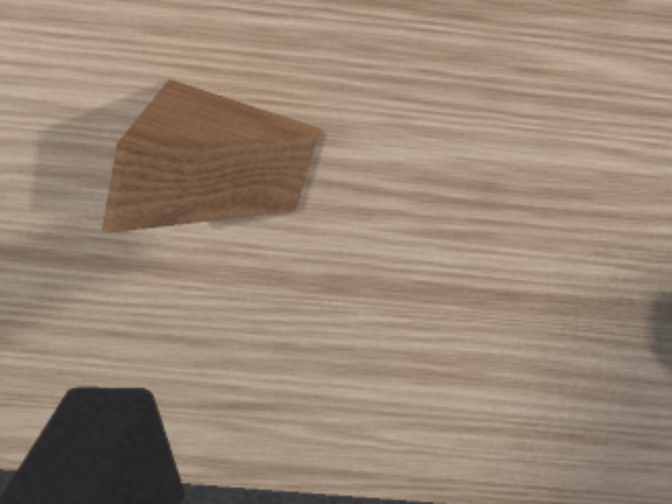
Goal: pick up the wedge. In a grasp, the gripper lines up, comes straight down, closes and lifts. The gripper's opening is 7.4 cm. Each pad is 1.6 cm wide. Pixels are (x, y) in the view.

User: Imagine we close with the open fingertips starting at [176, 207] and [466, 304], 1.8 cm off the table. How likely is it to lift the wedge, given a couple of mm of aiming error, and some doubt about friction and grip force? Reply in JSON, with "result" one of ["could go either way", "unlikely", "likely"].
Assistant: {"result": "unlikely"}
